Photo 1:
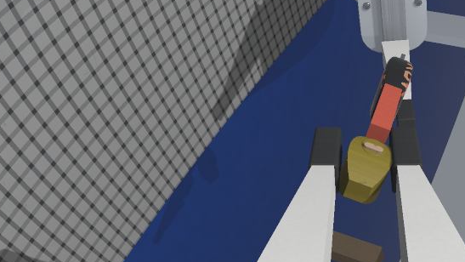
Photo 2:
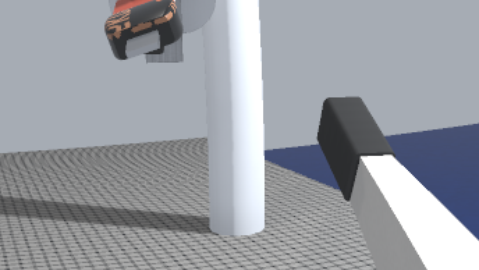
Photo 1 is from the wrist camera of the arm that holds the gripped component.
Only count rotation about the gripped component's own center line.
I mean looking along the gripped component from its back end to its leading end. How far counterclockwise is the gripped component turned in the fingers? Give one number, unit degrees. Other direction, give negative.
-17

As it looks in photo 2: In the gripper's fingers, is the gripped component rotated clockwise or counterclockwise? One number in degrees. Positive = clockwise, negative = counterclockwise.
-17

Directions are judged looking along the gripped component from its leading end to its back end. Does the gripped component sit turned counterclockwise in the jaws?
Yes

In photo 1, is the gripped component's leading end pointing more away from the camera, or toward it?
Away

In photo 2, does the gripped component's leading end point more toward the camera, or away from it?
Toward

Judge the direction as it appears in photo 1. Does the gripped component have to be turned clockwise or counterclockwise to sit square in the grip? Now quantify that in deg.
Counterclockwise, 17°
